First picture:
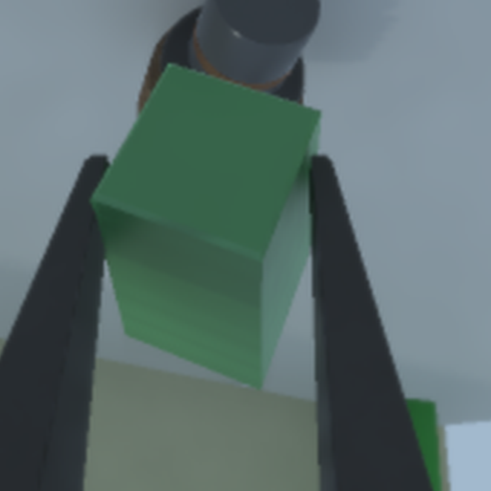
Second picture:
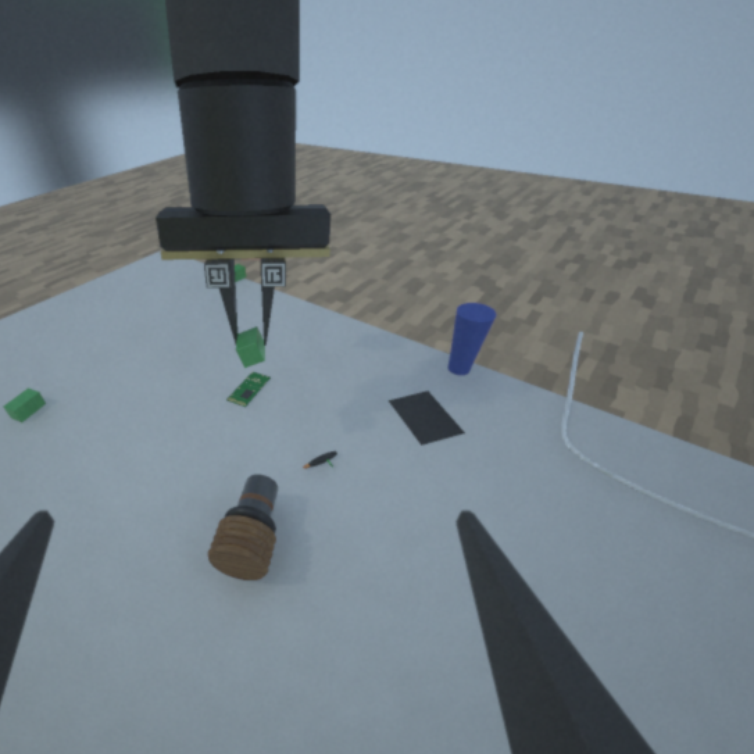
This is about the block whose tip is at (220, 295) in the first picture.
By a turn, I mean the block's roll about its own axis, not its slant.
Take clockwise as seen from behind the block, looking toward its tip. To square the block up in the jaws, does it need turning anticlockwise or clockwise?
Anticlockwise

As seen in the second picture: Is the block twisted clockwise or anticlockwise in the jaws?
Anticlockwise

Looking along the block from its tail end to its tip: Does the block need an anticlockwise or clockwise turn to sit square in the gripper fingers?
Anticlockwise
